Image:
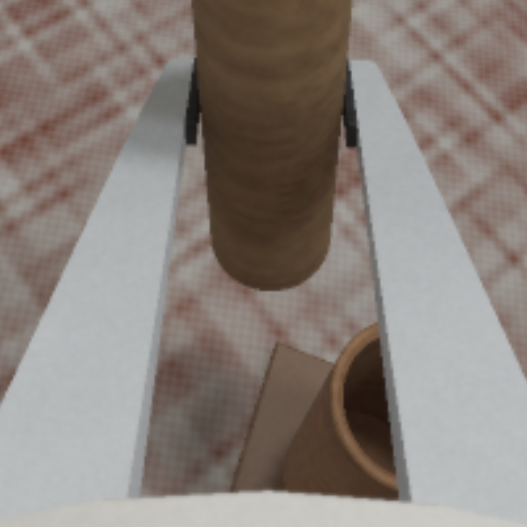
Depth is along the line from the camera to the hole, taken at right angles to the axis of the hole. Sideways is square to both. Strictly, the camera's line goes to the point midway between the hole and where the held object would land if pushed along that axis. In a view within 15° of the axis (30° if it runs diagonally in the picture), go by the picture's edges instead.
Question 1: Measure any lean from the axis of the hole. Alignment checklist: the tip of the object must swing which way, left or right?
left

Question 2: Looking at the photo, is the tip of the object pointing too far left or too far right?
It's pointing too far right.

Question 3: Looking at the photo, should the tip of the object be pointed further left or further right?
It should be pointed further left.

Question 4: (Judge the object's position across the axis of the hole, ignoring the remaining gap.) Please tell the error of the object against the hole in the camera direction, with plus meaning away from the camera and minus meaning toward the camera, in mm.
+7.6 mm

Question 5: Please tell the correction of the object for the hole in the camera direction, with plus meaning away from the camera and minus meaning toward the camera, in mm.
-7.6 mm

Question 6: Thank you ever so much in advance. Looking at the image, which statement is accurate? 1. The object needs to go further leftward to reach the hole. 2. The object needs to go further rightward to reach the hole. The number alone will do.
2

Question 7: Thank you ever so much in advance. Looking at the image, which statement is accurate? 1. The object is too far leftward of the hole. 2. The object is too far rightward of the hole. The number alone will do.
1
